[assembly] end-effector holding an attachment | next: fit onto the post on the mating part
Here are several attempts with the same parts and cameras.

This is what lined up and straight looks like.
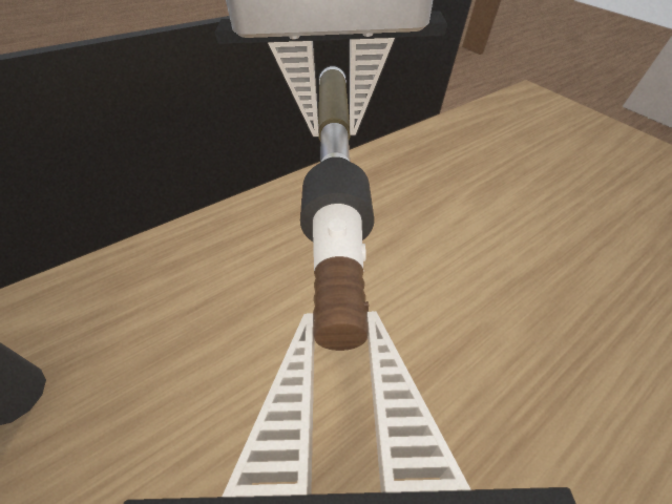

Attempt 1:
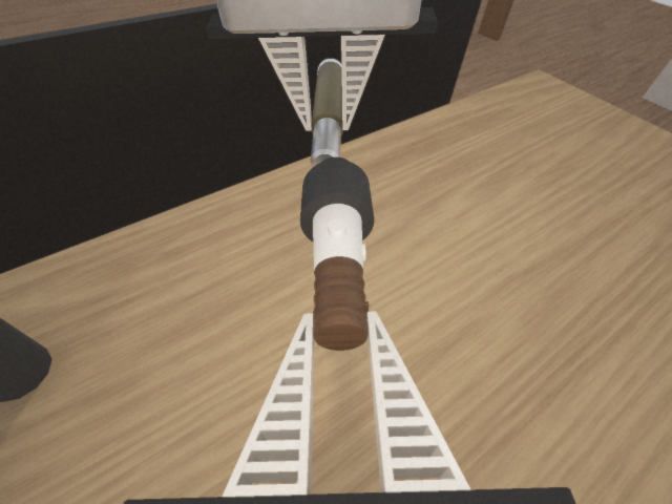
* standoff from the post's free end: 9.4 mm

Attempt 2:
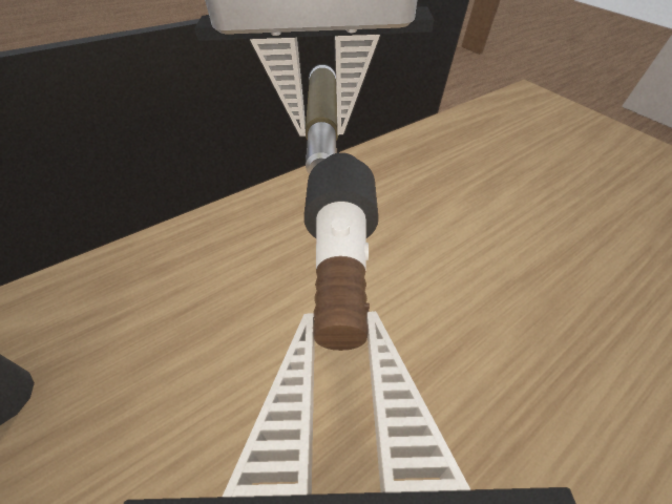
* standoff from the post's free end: 1.9 mm

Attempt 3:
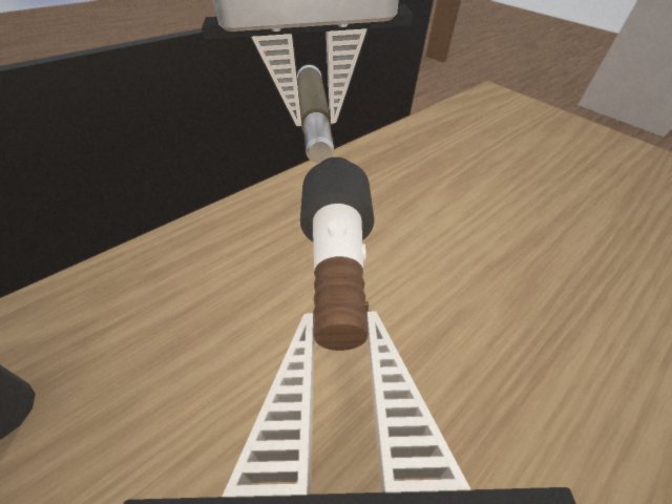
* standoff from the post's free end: 26.1 mm

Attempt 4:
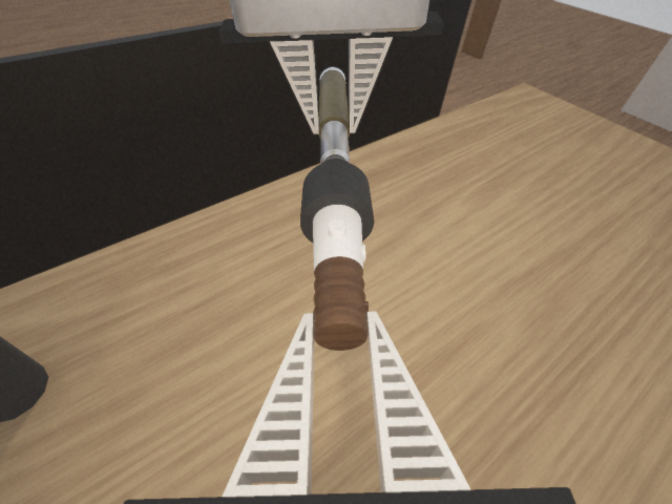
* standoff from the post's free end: 11.5 mm

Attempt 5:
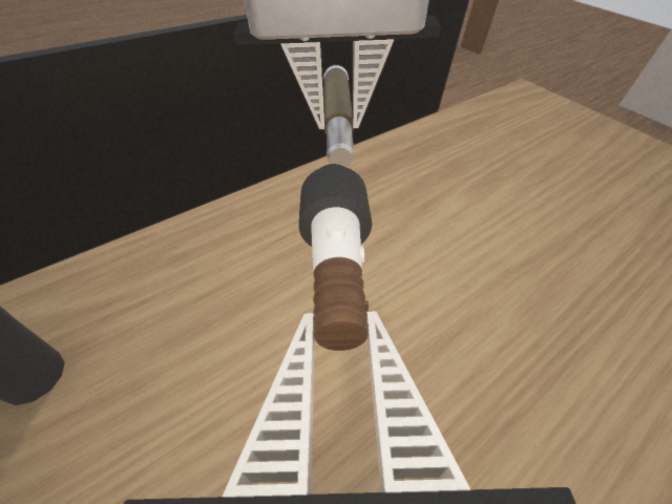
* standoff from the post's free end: 27.8 mm

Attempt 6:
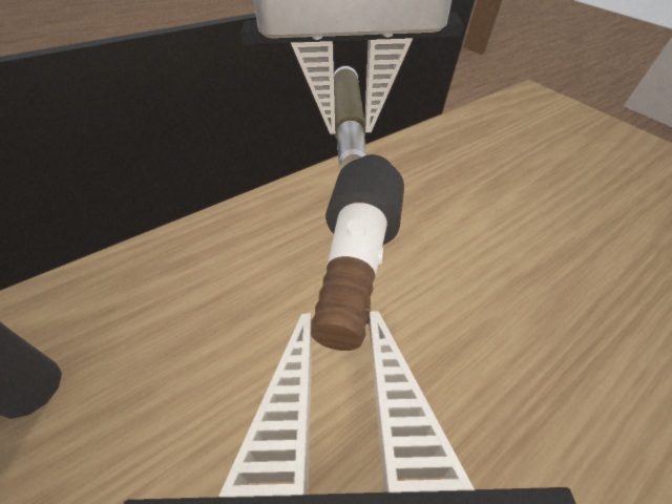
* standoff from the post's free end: 15.5 mm
